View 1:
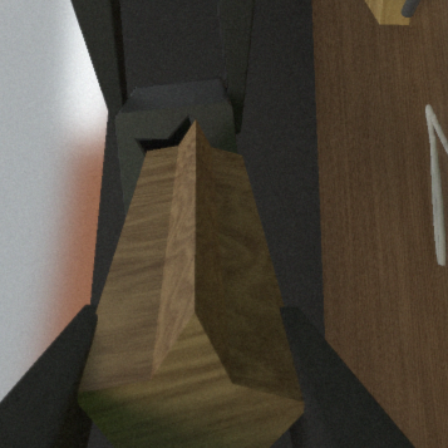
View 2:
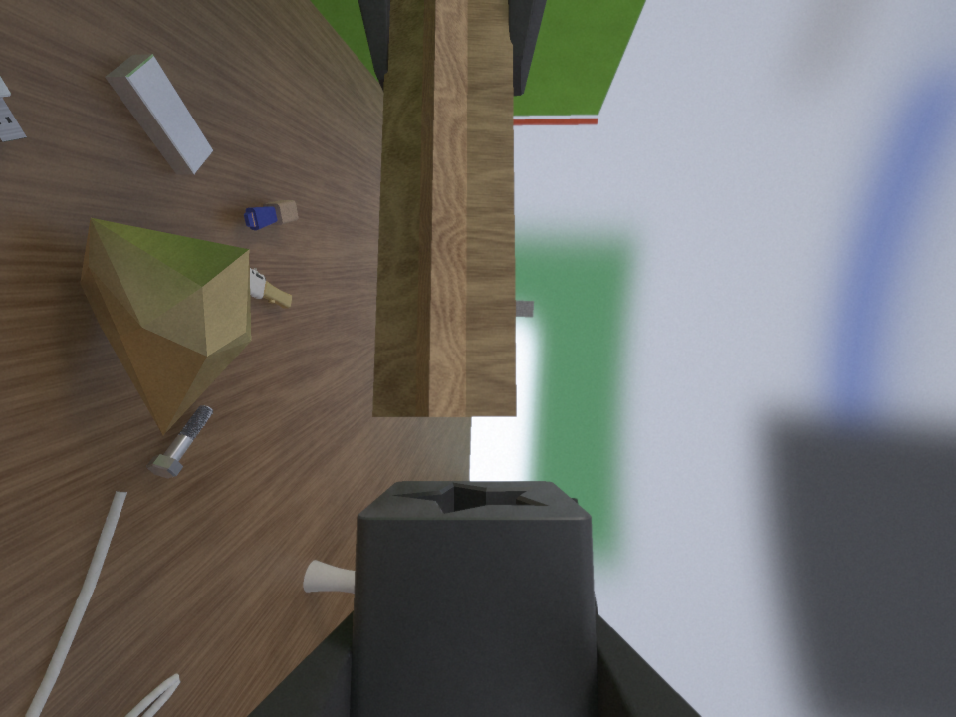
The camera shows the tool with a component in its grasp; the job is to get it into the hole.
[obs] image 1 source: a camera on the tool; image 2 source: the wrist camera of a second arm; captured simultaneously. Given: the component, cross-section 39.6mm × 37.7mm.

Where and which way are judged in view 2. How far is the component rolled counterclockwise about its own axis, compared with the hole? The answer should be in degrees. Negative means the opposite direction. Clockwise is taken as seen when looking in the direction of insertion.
9

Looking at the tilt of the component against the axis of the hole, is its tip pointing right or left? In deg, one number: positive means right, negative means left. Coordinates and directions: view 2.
0

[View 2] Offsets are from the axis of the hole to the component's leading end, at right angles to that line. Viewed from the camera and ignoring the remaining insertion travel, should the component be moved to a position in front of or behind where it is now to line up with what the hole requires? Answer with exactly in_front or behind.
behind

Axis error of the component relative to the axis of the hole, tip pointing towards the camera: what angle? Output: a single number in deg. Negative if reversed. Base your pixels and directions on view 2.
0

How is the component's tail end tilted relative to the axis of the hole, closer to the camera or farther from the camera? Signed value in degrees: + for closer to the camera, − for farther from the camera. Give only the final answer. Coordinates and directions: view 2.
0
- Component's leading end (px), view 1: [194, 168]
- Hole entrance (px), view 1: [179, 163]
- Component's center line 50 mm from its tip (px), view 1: [193, 221]
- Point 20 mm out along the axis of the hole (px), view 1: [177, 179]
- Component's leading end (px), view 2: [447, 417]
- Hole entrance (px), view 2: [474, 495]
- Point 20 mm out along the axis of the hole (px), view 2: [474, 424]
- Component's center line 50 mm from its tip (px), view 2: [449, 248]
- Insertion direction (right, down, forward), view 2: [0.00, 0.99, -0.13]
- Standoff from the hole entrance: 22.2 mm
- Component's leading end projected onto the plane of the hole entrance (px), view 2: [447, 498]
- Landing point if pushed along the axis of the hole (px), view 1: [194, 152]
